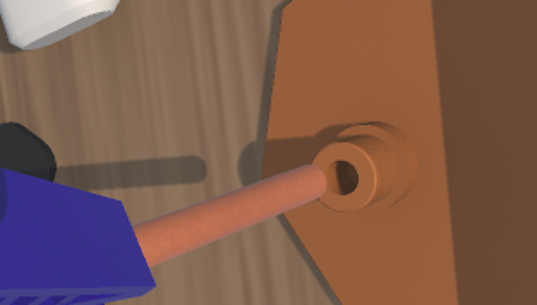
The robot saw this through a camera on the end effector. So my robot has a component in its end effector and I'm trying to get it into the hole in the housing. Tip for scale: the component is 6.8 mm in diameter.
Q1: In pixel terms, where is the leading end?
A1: [310, 182]
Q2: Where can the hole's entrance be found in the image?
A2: [341, 177]
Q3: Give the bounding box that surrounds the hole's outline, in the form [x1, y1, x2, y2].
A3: [325, 160, 358, 195]
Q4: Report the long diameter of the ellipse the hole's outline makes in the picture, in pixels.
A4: 36
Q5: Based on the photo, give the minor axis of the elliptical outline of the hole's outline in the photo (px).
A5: 32
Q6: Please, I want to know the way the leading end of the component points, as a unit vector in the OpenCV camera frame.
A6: [0.60, -0.17, 0.78]
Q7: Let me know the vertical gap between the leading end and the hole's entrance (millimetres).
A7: 13
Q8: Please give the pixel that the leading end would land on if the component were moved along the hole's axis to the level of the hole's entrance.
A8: [338, 171]
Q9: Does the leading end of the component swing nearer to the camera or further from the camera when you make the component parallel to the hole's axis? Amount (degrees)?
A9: 1 degree further
